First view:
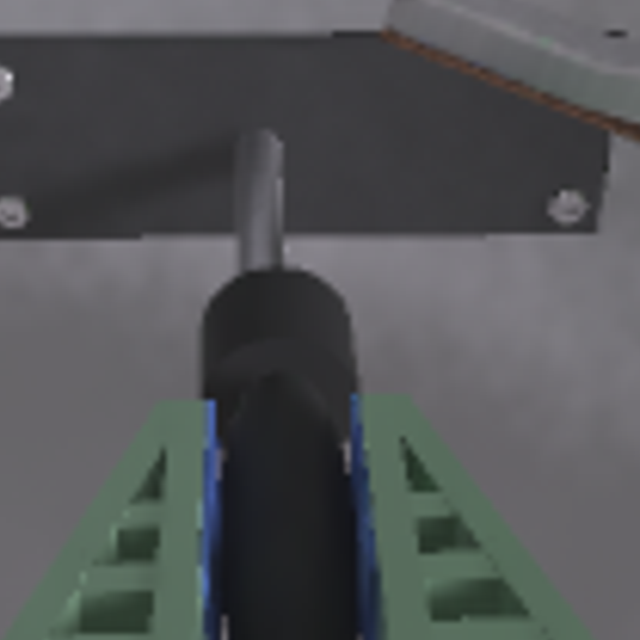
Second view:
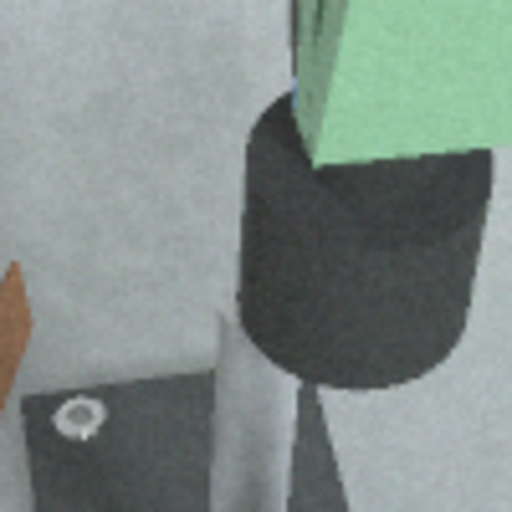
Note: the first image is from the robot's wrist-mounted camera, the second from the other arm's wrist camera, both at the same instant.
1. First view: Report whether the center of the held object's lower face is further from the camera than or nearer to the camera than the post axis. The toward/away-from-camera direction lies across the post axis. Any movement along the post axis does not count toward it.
Nearer
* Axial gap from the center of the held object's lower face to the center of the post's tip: 0.6 mm
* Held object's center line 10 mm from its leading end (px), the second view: [365, 204]
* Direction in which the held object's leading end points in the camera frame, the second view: [-0.16, 0.73, 0.67]
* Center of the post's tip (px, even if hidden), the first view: [263, 375]
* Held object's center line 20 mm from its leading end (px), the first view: [282, 440]
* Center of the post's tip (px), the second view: [263, 301]
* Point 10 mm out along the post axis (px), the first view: [264, 428]
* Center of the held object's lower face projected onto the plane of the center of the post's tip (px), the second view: [352, 306]
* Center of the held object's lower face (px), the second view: [353, 301]
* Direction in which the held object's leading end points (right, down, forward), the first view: [-0.05, -0.63, 0.77]
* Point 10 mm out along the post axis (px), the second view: [270, 203]
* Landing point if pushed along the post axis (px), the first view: [276, 328]
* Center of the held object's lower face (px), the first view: [276, 331]
